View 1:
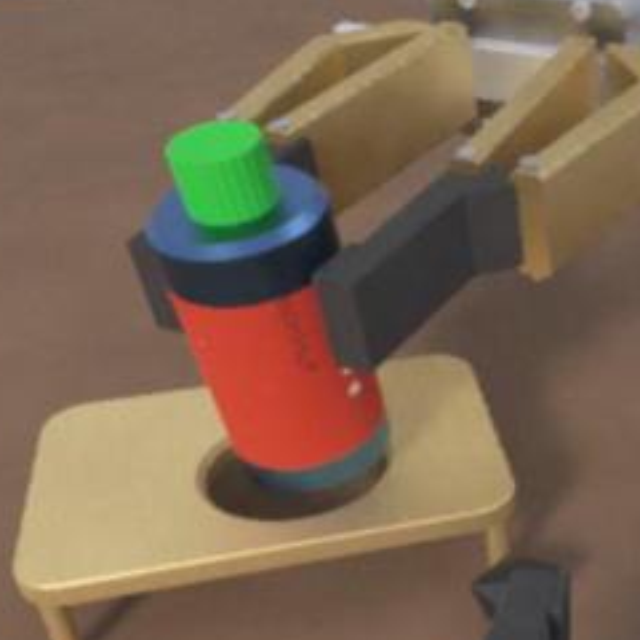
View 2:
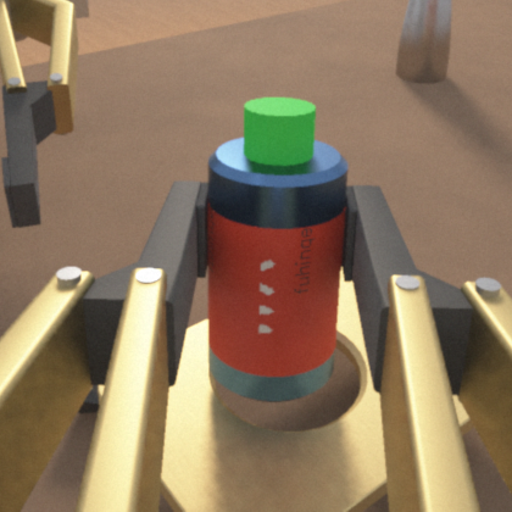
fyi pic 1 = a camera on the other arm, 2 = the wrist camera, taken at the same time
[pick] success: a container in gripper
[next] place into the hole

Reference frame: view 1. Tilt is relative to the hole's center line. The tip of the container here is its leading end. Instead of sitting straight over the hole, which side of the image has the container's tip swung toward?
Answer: Right
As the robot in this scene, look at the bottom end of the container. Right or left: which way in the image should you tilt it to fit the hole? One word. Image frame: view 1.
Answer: left
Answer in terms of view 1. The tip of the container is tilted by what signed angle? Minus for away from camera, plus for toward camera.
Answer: -6°
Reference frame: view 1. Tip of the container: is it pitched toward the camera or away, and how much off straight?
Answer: Away, 6°
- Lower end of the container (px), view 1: x=318, y=448
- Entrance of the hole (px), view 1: x=296, y=462
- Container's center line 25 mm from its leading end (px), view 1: x=287, y=359
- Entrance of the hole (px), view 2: x=287, y=368
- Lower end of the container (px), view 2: x=270, y=365
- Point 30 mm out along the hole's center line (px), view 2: x=291, y=281
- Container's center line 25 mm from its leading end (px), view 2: x=273, y=285
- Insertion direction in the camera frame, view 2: [-0.01, 0.89, 0.46]
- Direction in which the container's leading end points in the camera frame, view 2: [-0.02, 0.94, 0.33]
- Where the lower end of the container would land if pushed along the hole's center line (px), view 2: x=270, y=374
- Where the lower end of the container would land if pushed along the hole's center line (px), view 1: x=320, y=460
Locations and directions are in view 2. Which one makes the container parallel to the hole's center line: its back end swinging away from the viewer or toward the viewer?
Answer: Toward
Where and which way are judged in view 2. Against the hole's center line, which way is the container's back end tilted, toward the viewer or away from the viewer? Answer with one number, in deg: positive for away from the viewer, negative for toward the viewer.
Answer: 8
